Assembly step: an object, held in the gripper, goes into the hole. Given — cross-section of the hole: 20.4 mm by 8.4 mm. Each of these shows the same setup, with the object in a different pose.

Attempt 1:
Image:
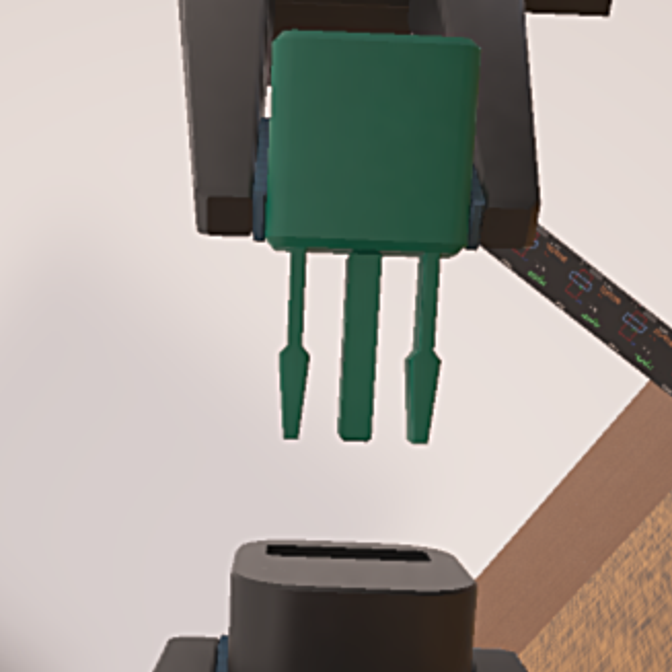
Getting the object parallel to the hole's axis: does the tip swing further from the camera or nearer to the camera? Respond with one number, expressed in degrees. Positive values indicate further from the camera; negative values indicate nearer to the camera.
0
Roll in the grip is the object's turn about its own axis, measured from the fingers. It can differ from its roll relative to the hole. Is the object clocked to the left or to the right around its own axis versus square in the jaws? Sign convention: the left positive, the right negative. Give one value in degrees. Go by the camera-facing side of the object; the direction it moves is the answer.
0
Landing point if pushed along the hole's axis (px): (347, 552)
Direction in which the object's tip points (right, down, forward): [-0.04, 0.98, 0.21]

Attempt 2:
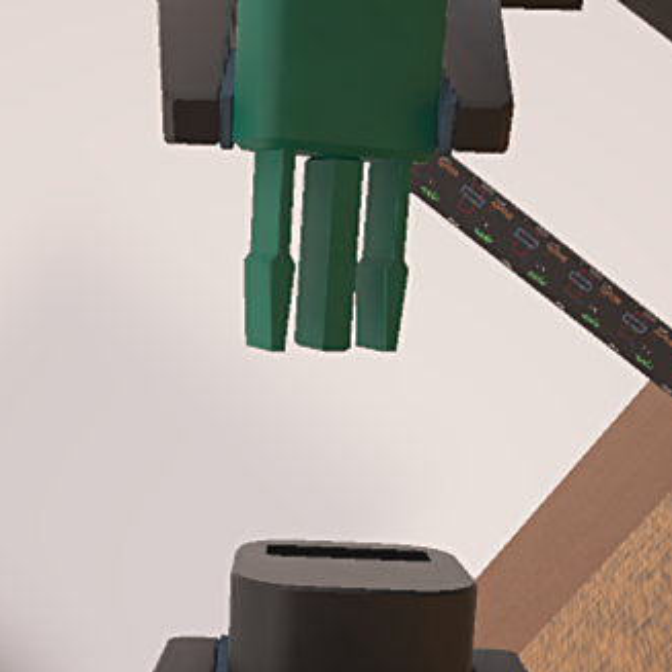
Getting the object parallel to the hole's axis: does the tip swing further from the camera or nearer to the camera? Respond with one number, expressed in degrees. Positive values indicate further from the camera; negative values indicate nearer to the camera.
-5
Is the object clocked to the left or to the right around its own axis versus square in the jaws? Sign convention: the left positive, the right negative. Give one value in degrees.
-27
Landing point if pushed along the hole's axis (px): (311, 548)
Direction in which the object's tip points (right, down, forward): [-0.06, 0.95, 0.30]

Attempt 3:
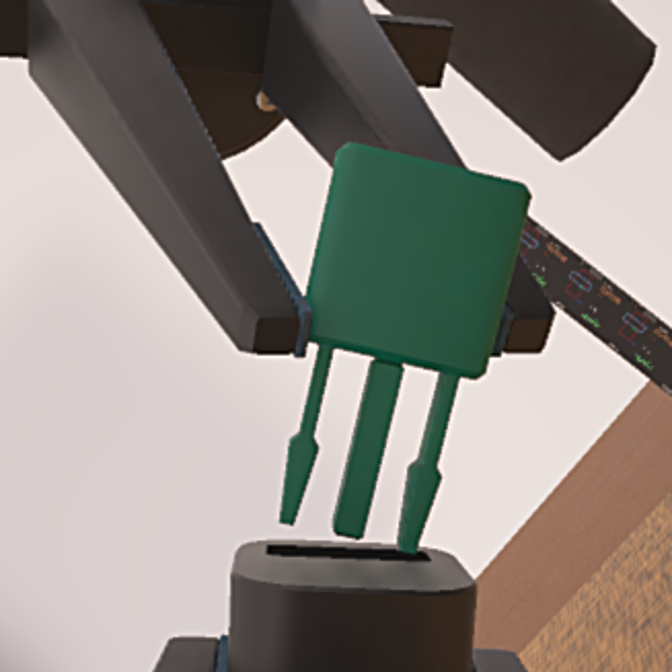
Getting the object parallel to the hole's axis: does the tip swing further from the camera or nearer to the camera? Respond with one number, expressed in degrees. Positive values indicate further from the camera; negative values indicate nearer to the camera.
1
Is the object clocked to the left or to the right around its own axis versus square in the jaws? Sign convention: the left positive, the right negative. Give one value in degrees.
19
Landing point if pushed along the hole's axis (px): (345, 549)
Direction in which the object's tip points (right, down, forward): [-0.22, 0.95, 0.21]

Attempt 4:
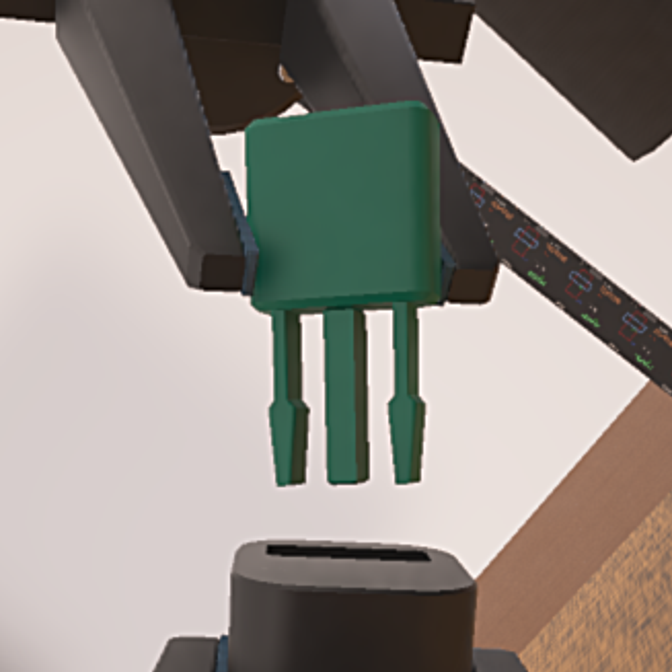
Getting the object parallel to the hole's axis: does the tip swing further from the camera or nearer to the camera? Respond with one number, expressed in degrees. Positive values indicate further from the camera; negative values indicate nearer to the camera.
4
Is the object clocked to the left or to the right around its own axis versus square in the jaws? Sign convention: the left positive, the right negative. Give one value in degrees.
31
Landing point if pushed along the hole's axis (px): (345, 544)
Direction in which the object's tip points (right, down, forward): [0.03, 0.99, 0.13]

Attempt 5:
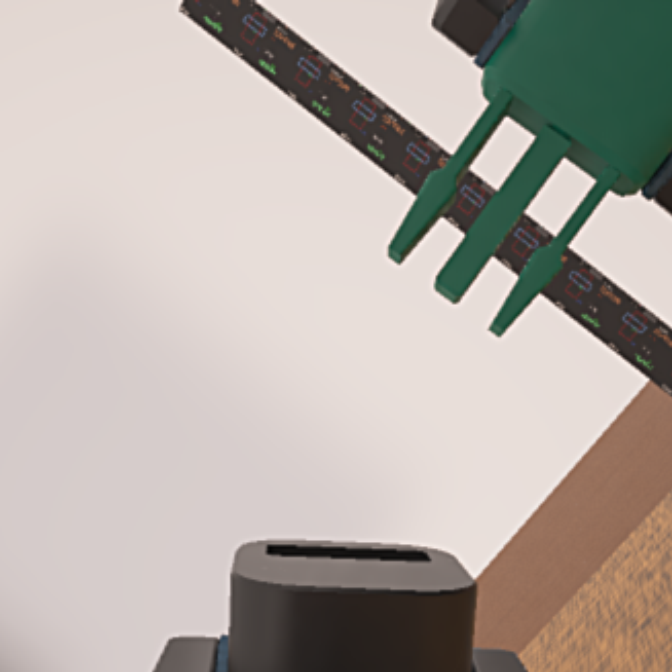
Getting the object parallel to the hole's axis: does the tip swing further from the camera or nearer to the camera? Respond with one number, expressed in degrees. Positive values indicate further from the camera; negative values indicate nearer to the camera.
5
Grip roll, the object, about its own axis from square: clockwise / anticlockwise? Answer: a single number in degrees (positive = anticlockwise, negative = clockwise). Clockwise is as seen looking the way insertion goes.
-7
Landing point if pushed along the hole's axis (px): (426, 550)
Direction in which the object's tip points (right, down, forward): [-0.58, 0.80, 0.15]
